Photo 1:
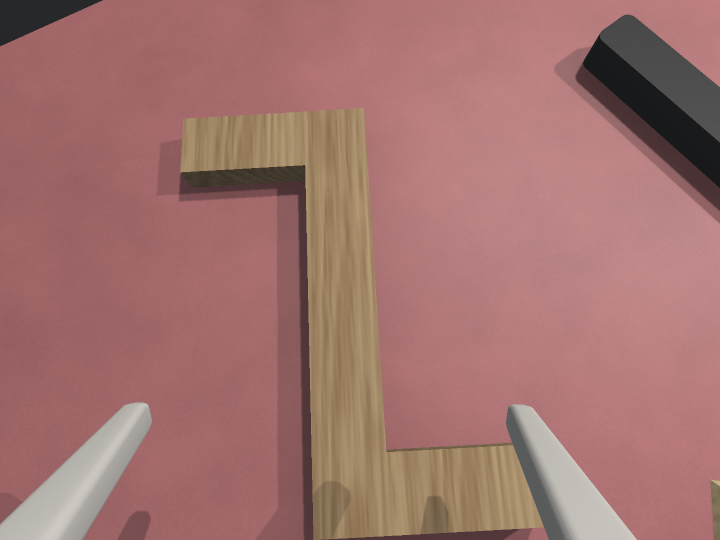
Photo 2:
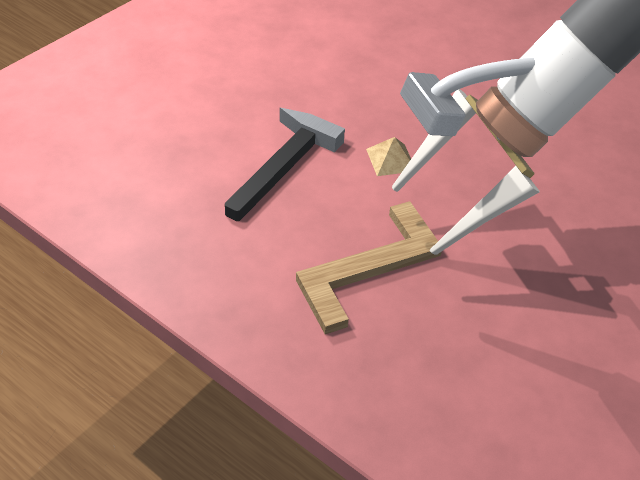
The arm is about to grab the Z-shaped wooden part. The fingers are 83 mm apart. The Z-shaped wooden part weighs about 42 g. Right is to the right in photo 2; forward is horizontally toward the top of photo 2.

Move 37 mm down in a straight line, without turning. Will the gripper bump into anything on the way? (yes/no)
no
